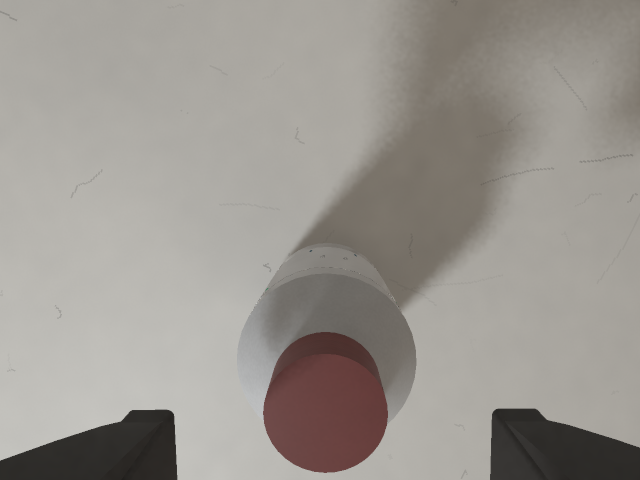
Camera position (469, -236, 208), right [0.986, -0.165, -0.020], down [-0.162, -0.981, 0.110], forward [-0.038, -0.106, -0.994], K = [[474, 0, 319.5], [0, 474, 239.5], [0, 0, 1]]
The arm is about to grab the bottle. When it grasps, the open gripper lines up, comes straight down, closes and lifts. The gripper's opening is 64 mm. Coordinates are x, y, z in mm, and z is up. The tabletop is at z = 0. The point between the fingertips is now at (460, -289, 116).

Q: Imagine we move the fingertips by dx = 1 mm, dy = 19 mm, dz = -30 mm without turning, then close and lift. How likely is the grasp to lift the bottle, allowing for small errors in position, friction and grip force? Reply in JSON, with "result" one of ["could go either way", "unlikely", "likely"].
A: {"result": "could go either way"}

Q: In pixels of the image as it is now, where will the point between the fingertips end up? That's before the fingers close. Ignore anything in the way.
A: (322, 319)

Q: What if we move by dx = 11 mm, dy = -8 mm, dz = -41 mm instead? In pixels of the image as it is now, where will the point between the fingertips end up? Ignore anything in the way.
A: (374, 393)

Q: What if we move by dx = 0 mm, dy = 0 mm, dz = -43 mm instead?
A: (331, 370)

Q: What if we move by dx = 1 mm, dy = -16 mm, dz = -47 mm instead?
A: (342, 416)
